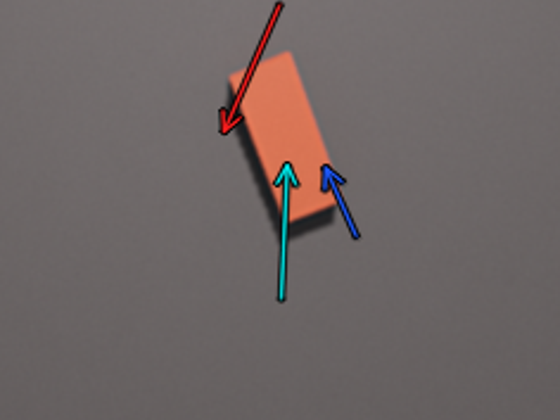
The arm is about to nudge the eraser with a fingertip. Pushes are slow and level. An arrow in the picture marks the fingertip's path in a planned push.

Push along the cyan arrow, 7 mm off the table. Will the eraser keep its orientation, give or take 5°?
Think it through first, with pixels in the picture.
The push goes from (281, 299) to (287, 165).
In the picture, it goes mostly up.
The center of mass is at (286, 138).
The push's line passes through the center of mass.
Pushing up, through the center of mass, slides it with almost no turn.
Answer: Yes.
